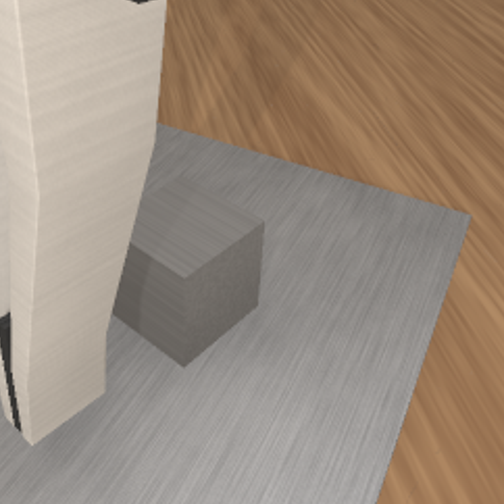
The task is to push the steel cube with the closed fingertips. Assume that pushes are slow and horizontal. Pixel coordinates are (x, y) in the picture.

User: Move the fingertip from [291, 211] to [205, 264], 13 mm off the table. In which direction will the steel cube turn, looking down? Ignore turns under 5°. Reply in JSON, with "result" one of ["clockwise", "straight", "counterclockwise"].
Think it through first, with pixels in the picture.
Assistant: In the picture, it goes mostly left.
The center of mass is at [182, 266]. Projected to the push's height, it's at [182, 276].
The push's line passes through the center of mass.
Pushing left, through the center of mass, slides it with almost no turn.
Answer: {"result": "straight"}
